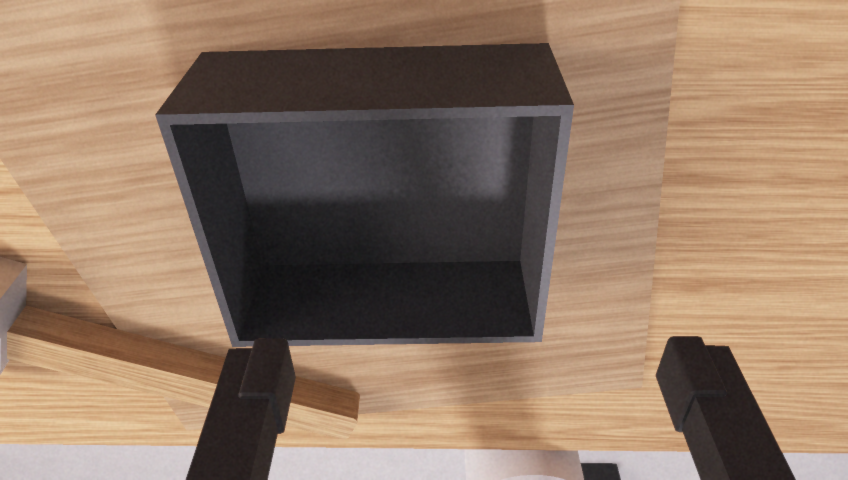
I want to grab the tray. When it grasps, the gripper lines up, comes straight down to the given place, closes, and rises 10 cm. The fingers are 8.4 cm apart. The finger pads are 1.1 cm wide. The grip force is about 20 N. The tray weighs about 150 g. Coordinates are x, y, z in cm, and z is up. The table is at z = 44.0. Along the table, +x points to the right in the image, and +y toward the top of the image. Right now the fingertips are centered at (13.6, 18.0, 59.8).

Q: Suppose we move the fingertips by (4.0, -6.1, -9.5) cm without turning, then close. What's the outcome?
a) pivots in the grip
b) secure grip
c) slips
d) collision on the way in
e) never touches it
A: e
